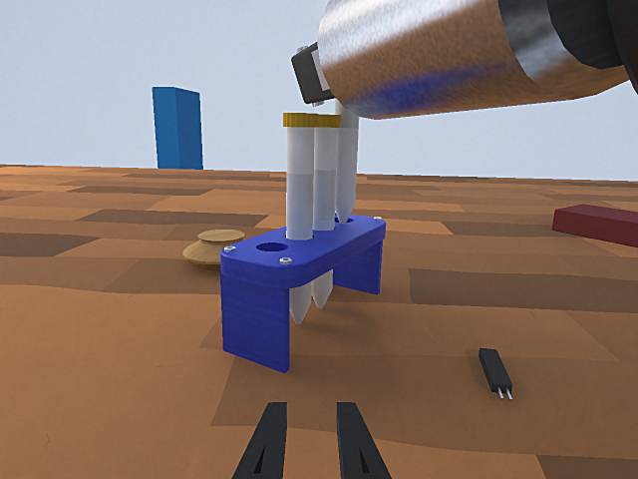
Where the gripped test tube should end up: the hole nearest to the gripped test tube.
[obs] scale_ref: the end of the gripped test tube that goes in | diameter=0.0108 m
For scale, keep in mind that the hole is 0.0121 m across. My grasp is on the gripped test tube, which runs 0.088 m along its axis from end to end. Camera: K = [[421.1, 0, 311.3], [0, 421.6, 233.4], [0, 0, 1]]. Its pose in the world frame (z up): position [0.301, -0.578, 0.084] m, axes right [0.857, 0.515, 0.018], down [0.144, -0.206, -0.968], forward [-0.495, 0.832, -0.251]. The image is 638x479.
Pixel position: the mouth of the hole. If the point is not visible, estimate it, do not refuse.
(341, 219)
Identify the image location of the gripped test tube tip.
(342, 223)
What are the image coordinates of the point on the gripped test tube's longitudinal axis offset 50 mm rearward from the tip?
(347, 112)
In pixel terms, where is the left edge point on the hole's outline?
(329, 219)
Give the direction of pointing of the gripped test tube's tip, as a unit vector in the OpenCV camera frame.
[-0.02, 0.97, 0.25]
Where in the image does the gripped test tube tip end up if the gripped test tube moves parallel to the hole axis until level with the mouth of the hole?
(342, 223)
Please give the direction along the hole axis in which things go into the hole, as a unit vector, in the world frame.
[0.00, 0.00, -1.00]
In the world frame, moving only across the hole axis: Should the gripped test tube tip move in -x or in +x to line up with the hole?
-x
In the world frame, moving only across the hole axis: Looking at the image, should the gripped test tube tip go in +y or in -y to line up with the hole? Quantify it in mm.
+y, 6.5 mm
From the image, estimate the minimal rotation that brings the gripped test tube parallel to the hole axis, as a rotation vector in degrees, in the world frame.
[0, 0, 0]
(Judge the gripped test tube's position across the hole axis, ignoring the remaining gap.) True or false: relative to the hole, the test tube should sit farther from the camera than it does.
True
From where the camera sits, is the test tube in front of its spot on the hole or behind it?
in front
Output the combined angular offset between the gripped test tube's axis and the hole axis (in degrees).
0.0 degrees
